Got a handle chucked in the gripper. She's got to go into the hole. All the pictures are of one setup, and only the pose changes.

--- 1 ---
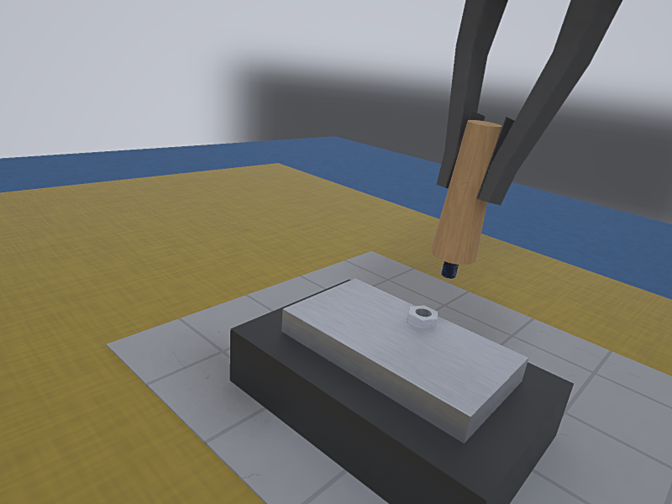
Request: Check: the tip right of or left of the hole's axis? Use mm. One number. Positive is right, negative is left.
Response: 9.1
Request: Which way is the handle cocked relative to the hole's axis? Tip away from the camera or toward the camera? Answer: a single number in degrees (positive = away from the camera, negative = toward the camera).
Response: 1
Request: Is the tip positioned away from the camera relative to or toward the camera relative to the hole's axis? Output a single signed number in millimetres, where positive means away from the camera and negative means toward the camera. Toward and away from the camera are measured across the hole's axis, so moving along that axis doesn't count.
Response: -0.6
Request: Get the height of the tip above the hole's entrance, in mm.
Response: 25.0 mm

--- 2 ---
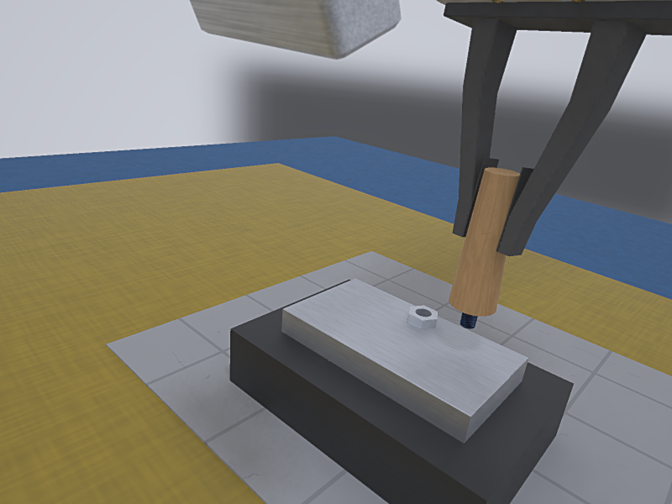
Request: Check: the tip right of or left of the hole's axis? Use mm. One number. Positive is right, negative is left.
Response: 23.3
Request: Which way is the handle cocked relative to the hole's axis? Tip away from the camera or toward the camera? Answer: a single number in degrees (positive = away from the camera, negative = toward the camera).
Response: 0
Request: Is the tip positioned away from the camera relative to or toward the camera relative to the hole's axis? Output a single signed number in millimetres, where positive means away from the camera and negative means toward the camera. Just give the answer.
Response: -15.6
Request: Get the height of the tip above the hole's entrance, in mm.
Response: 6.8 mm

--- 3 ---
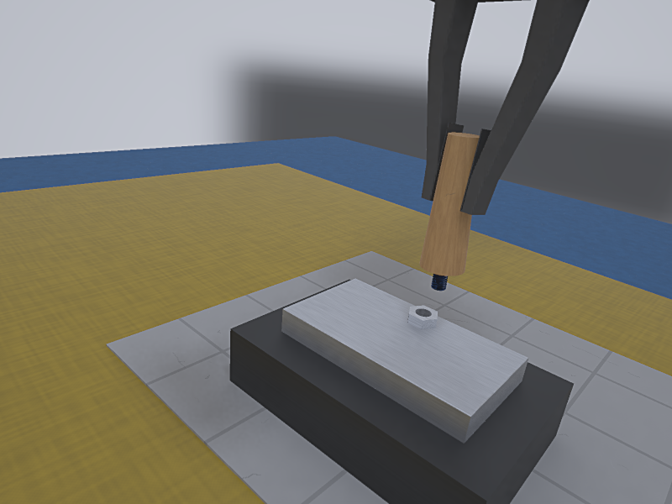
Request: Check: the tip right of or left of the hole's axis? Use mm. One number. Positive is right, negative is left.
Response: 5.3
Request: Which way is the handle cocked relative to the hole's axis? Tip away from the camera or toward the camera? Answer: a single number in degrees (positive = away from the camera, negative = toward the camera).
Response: -1
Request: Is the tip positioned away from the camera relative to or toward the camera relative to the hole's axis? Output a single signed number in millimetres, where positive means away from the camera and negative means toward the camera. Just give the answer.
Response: -4.9
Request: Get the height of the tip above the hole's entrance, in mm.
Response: 18.8 mm

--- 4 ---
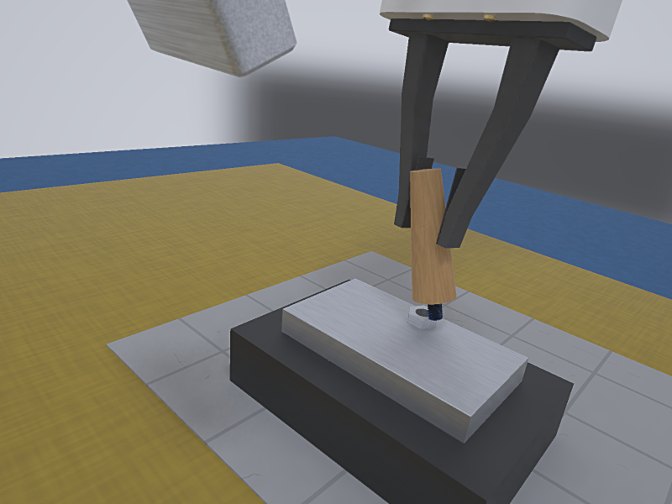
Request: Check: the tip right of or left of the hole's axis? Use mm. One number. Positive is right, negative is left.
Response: 6.9
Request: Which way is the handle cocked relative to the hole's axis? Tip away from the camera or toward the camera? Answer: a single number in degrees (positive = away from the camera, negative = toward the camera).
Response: -6
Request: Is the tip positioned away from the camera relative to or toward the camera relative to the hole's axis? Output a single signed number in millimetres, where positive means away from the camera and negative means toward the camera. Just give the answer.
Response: -5.4
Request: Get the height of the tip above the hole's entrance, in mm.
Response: 1.1 mm

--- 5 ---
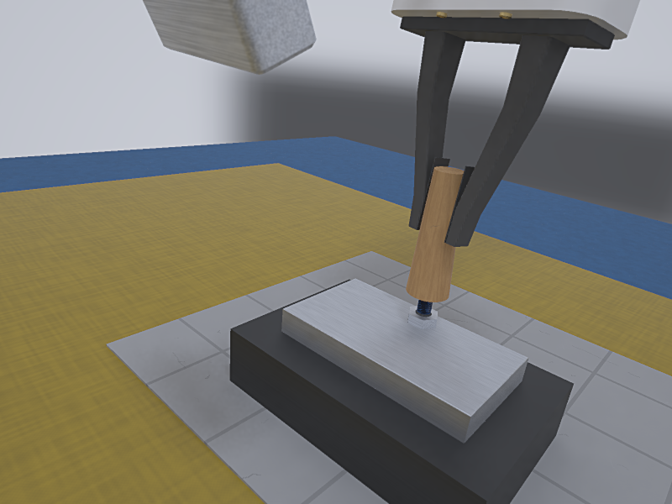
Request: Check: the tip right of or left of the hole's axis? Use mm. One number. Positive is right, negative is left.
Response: 0.0
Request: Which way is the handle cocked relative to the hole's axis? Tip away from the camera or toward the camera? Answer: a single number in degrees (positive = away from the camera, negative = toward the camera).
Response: 0
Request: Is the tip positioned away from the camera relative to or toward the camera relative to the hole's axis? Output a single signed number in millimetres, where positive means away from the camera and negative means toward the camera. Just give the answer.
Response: 0.0
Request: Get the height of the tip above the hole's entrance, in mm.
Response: 0.8 mm

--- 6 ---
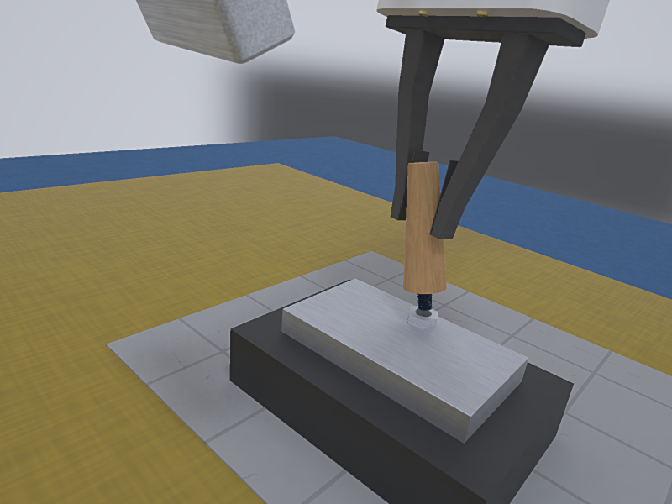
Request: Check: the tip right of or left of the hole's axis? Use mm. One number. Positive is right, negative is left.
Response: 0.4
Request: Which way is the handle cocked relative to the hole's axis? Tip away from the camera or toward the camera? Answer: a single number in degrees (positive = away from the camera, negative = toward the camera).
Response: -7
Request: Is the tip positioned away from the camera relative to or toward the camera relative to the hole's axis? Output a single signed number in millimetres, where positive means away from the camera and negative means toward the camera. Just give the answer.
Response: 0.3
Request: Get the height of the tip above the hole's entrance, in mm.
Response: 2.5 mm
